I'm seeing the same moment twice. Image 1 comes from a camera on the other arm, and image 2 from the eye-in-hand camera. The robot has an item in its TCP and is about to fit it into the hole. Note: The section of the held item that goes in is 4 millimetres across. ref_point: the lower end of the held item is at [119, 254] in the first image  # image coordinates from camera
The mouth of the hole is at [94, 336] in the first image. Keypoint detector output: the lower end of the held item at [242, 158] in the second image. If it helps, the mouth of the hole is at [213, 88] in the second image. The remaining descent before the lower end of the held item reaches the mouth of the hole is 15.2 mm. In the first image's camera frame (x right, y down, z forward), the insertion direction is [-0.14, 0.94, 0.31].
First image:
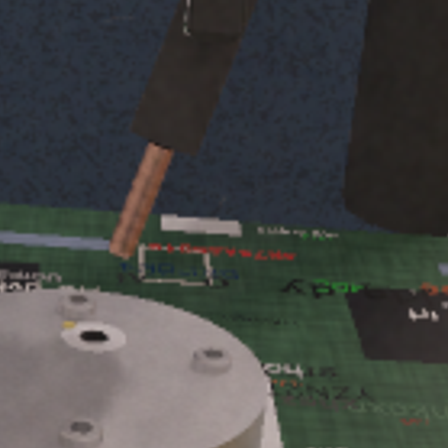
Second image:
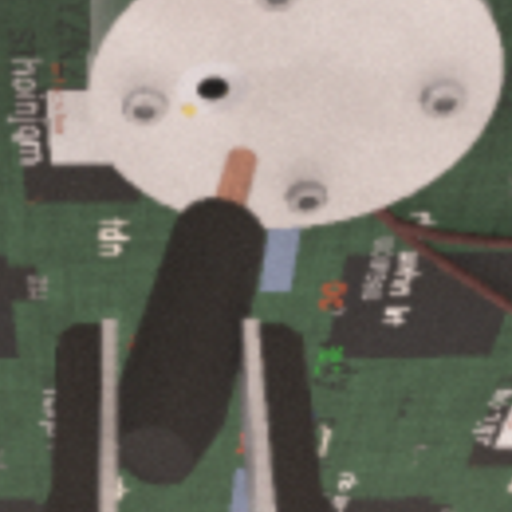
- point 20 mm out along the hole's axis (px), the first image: [105, 216]
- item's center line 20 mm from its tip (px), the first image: [167, 130]
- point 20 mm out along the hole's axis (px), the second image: [221, 199]
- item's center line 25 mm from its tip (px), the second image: [209, 272]
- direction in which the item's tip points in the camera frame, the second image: [0.23, -0.50, 0.83]
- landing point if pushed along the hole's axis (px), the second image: [234, 75]
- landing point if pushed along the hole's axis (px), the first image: [110, 346]

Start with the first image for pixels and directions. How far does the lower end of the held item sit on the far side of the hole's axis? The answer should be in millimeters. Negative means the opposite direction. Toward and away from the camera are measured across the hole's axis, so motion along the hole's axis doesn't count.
-2.7

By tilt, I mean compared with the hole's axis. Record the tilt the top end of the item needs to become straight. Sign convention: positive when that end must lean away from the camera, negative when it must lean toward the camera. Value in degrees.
-14°

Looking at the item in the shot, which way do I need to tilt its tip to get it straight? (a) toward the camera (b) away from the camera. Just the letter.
b

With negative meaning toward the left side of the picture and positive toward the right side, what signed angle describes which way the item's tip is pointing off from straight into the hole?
-16°

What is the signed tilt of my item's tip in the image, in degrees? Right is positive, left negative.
-16°

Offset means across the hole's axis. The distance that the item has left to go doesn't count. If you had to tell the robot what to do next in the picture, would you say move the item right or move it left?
I'd say move it left.

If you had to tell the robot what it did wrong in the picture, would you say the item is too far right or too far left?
I'd say it's too far right.
